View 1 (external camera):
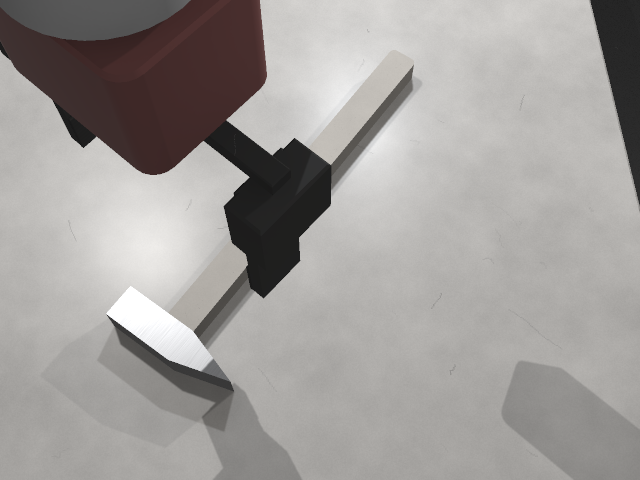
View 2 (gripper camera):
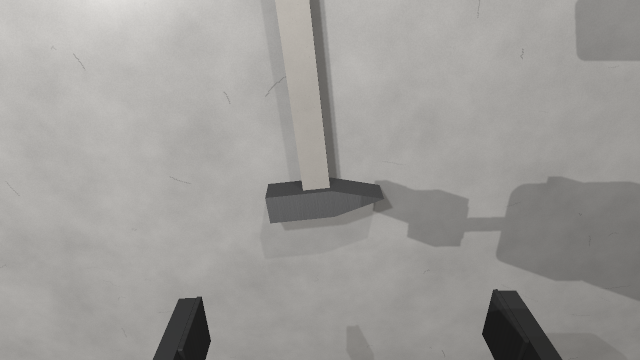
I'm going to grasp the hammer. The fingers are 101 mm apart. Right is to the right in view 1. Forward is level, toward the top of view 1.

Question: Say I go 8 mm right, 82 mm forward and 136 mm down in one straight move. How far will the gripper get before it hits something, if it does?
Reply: All the way
